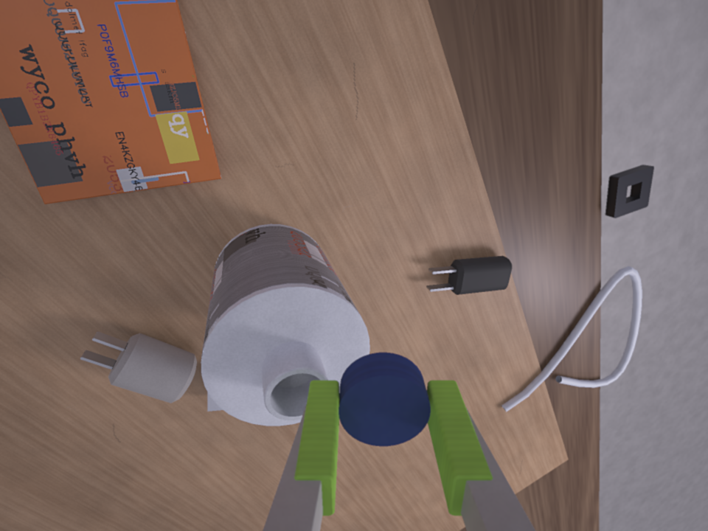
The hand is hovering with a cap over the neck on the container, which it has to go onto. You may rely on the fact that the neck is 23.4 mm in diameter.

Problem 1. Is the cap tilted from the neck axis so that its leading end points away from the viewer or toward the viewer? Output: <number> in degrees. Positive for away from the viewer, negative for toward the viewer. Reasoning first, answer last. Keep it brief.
If it were straight, the cap would be seen about 46° from end-on
It's seen about 41° from end-on
Its rear end leans 46 - 41 = 5° toward the viewer, so its leading end points away from the viewer
=> 5
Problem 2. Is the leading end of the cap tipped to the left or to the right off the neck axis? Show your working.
Leading end at (381, 386)
10 mm back along its center line: (384, 408)
If it were straight, that would be at (392, 408)
The difference has a component of 8.5 px to the left
At about 3.18 px/mm, that's 8.5 / 3.18 = 2.7 mm
Its rear end leans asin(2.7 / 10) = 16° that way, so its leading end points to the right
=> right
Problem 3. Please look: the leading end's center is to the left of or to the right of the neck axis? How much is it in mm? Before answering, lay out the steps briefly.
Leading end at (381, 386), neck at (298, 395)
Gap along the axis ≈ 10.9 mm
Pushed straight on, it lands at (371, 366)
Its miss has a component of 79.1 px to the right
Scale that way ≈ 2.83 px/mm
Offset = 79.1 / 2.83 = 28.0 mm
=> right, 28.0 mm
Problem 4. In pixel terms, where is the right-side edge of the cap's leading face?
(423, 377)
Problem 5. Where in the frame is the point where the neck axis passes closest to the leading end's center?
(302, 418)
